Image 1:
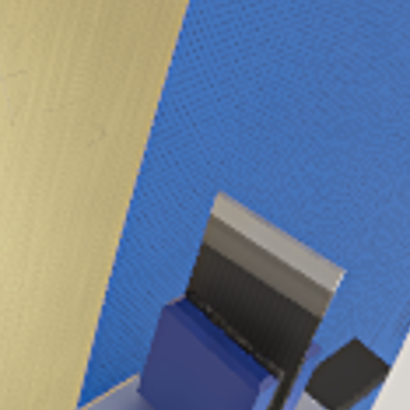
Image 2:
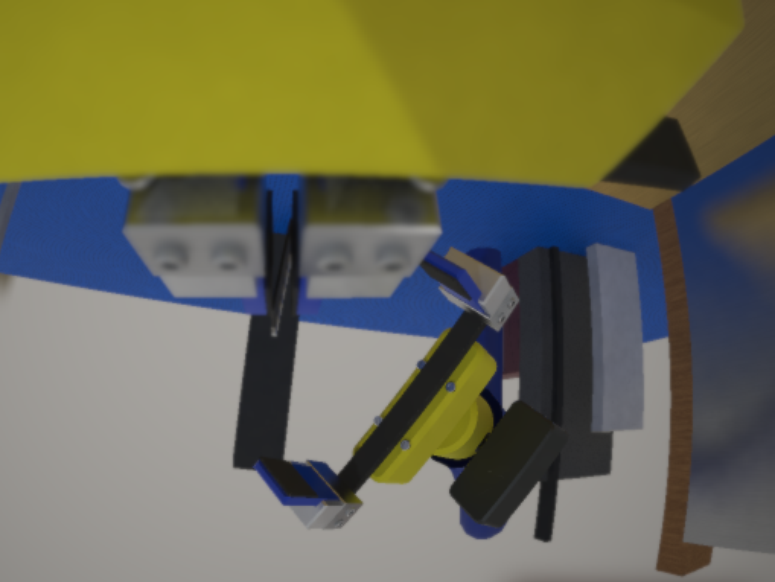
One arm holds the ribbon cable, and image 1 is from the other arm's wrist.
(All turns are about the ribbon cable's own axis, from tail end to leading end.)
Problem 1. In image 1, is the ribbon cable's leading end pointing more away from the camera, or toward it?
toward
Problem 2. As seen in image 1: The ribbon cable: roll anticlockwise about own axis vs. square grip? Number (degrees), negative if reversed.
11
